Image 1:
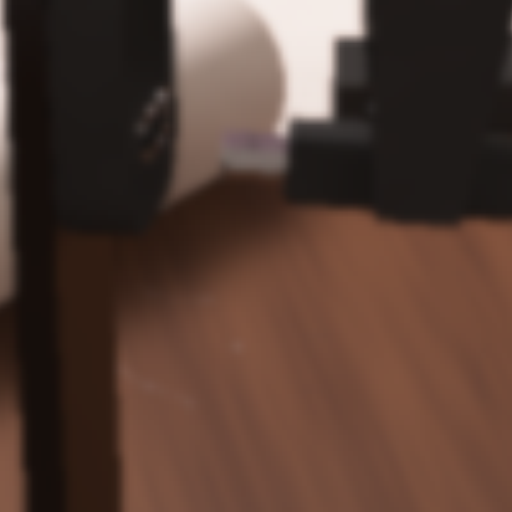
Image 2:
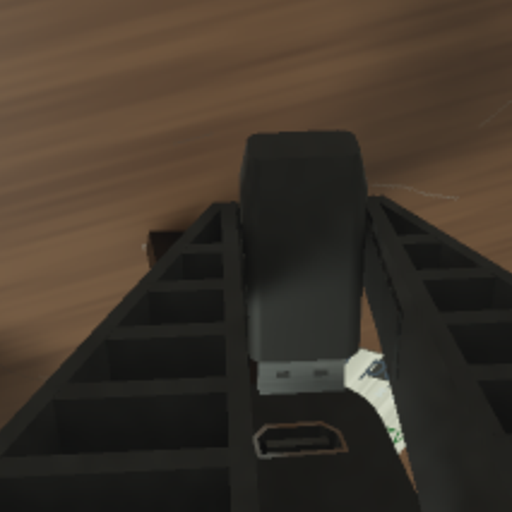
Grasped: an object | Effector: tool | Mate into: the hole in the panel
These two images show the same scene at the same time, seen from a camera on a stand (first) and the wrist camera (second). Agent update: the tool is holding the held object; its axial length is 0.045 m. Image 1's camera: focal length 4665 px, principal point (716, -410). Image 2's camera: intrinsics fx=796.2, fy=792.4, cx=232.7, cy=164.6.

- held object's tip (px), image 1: (221, 154)
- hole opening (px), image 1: (155, 126)
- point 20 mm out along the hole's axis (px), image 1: (298, 130)
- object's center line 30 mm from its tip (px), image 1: (437, 172)
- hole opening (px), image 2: (298, 439)
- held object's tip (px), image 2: (300, 384)
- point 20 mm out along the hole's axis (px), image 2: (326, 354)
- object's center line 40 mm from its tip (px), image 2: (302, 172)
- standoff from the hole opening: 9.0 mm
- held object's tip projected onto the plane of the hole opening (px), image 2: (289, 420)
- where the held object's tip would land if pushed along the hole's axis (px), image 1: (157, 152)
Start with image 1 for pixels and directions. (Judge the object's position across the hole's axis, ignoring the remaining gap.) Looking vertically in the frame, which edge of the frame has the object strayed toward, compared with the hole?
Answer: The bottom edge
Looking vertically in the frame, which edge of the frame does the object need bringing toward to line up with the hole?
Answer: The top edge
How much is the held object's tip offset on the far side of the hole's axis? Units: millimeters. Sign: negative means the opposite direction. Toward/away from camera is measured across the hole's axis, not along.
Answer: 2.0
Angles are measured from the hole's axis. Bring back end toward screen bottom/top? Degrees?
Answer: Toward screen top, 3°
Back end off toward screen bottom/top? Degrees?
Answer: Toward screen bottom, 3°
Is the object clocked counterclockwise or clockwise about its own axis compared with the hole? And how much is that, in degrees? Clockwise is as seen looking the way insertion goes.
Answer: clockwise, 11°
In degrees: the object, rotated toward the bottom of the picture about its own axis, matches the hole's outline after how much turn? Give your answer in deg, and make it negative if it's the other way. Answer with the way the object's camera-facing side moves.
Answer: 11
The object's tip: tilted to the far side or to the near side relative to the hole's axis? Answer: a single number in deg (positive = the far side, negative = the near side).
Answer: -13
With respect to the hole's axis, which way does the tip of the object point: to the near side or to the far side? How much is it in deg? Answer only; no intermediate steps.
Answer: near side, 13°
